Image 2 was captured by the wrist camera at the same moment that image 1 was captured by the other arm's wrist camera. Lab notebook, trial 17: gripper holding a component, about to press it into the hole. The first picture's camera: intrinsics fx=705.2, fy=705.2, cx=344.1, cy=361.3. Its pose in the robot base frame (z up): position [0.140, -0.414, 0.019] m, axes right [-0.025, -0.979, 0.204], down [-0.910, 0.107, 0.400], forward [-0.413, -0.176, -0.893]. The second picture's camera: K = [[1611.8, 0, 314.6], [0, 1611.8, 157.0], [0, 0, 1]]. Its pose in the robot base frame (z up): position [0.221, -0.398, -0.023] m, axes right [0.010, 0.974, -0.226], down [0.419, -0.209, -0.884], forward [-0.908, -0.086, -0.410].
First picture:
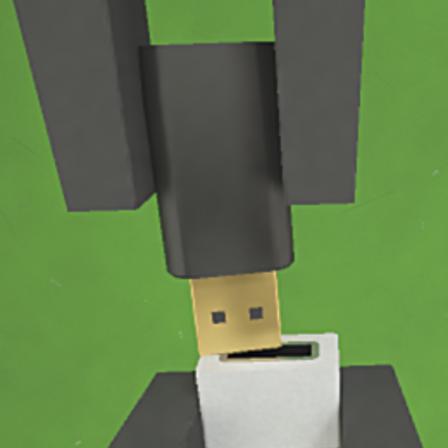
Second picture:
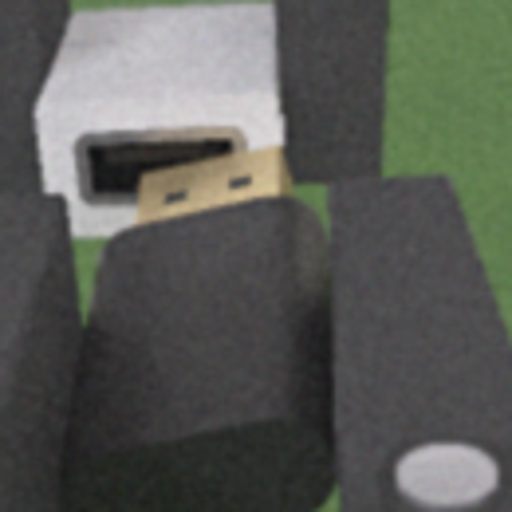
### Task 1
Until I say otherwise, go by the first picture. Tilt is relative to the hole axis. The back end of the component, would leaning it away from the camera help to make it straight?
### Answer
No
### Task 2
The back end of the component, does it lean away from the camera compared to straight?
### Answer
Yes
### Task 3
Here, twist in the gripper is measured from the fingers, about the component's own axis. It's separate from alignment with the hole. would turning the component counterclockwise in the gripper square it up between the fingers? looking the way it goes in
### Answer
no
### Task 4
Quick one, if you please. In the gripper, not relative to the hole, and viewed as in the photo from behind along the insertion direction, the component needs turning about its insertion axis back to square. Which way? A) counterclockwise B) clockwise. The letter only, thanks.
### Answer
B
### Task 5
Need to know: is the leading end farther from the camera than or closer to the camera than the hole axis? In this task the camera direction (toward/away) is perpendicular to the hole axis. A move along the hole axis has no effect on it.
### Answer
Farther
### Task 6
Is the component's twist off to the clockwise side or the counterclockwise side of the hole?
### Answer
counterclockwise
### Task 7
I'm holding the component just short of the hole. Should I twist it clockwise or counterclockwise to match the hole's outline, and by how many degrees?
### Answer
Clockwise, 11 degrees.
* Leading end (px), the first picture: (240,347)
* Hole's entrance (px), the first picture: (270,351)
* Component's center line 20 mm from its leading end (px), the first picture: (226,211)
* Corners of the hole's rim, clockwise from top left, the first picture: (230,346), (312,344), (311,357), (226,359)
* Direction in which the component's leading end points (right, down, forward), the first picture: [0.04, 0.92, 0.39]
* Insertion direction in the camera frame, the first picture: [0.02, 0.91, 0.42]
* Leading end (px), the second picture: (217,181)
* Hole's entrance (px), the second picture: (162,166)
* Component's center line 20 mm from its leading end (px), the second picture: (209,307)
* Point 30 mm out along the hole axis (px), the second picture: (127,355)
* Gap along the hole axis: 0.3 mm
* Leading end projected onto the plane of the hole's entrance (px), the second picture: (217,180)
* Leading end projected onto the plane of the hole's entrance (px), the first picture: (240,348)
